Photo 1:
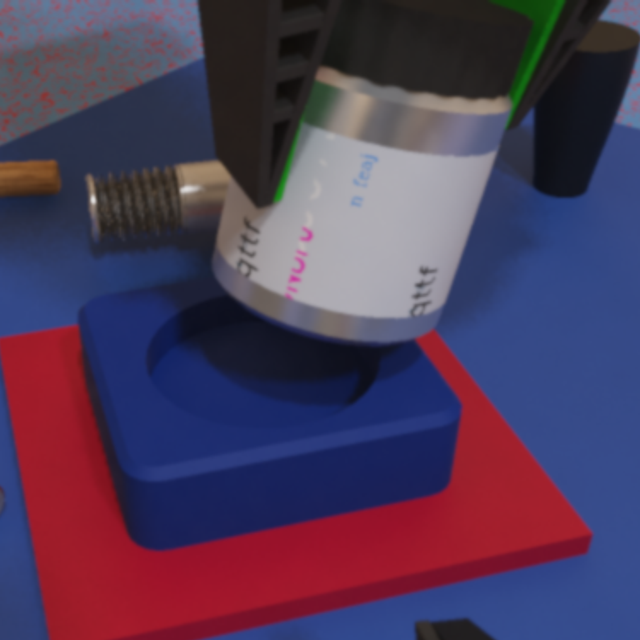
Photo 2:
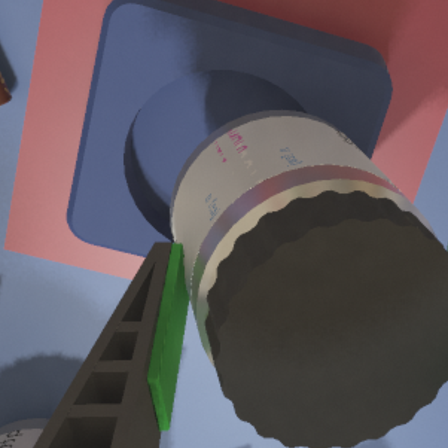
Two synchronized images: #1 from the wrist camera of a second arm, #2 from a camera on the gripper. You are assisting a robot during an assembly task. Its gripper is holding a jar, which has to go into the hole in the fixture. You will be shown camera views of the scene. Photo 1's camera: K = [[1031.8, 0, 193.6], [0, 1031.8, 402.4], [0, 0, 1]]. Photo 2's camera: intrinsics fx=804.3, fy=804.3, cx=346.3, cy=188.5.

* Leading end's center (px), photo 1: (323, 295)
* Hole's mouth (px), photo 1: (262, 354)
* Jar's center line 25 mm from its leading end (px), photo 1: (356, 176)
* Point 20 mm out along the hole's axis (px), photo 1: (262, 270)
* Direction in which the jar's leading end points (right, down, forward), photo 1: [-0.19, 0.85, 0.49]
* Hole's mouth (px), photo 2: (225, 168)
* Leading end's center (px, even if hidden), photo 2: (272, 205)
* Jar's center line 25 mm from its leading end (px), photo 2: (299, 252)
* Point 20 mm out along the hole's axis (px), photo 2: (215, 201)
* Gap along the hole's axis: 0.0126 m
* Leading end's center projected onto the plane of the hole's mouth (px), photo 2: (274, 184)
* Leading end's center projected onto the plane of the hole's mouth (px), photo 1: (320, 346)

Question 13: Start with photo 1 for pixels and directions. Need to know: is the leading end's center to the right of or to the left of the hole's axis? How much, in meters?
Right, 0.0120 m

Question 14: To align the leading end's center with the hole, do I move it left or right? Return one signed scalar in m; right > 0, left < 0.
-0.0120

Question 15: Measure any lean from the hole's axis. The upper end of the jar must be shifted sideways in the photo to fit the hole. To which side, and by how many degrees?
Left, 12°

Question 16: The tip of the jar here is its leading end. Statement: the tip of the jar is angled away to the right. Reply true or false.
false

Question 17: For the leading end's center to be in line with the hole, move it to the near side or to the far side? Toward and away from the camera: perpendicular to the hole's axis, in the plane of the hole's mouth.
Near side

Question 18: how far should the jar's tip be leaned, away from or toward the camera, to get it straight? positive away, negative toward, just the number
+9°

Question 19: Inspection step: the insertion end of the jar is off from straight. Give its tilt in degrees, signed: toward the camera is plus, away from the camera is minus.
9°

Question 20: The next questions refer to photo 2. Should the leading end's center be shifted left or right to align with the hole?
Left
